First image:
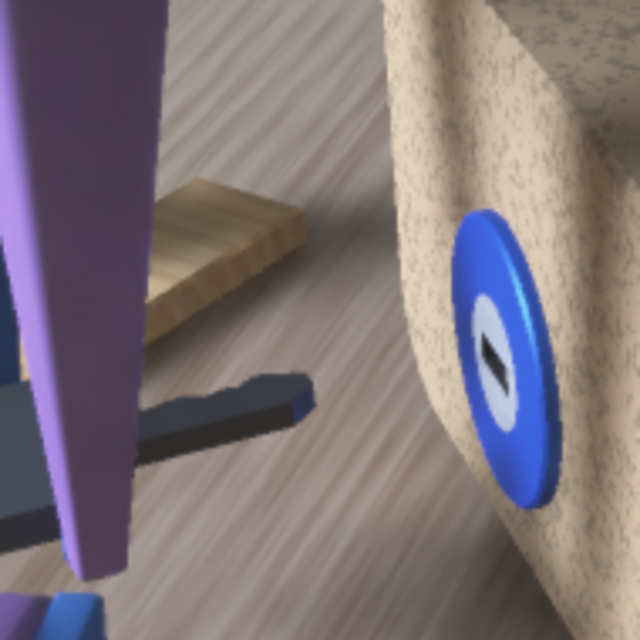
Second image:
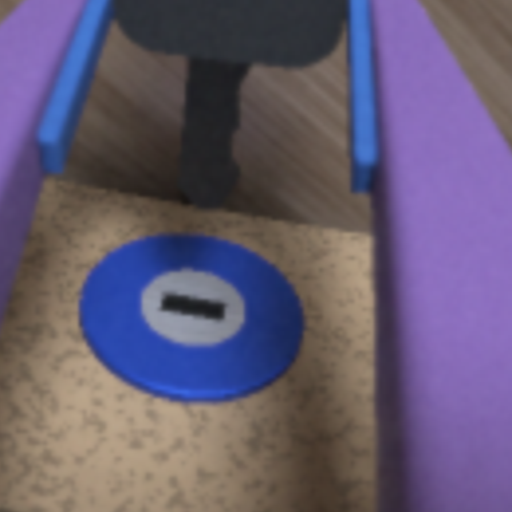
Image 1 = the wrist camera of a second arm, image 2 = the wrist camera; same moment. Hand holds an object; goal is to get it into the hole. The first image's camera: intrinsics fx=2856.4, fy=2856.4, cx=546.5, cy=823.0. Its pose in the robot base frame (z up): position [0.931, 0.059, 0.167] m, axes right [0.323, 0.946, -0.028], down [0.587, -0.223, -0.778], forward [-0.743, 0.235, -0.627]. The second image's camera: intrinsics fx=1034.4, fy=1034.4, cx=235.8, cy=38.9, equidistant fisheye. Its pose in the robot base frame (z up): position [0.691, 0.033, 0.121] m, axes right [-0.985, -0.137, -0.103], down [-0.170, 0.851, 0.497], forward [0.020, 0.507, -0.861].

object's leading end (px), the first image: (311, 389)
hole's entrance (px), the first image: (495, 363)
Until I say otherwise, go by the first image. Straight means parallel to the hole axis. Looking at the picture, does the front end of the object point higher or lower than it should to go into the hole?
higher
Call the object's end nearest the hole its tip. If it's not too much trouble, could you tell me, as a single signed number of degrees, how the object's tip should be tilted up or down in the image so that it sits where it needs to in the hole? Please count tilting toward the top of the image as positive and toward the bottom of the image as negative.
-3°
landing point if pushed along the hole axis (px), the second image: (191, 312)
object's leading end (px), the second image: (209, 203)
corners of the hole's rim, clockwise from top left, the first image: (481, 328), (507, 367), (508, 398), (483, 359)
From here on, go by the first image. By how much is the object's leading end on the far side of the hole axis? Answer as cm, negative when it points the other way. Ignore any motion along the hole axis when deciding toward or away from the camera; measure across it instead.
-0.06
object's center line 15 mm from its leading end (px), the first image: (161, 427)
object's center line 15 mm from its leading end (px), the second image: (220, 95)
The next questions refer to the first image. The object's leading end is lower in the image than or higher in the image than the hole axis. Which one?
higher
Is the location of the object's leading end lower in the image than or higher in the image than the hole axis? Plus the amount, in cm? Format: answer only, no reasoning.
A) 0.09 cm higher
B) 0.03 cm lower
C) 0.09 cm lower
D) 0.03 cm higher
A
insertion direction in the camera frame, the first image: [0.95, -0.22, 0.23]
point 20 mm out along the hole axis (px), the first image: (298, 401)
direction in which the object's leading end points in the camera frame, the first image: [0.93, -0.28, 0.24]
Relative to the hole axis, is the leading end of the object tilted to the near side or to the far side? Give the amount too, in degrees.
1° to the far side
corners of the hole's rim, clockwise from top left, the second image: (163, 292), (226, 303), (223, 321), (159, 310)
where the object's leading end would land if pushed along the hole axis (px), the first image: (494, 353)
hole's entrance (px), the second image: (193, 306)
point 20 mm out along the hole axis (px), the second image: (212, 189)
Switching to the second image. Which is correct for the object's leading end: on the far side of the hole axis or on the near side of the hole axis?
near side
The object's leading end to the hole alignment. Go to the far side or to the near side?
far side
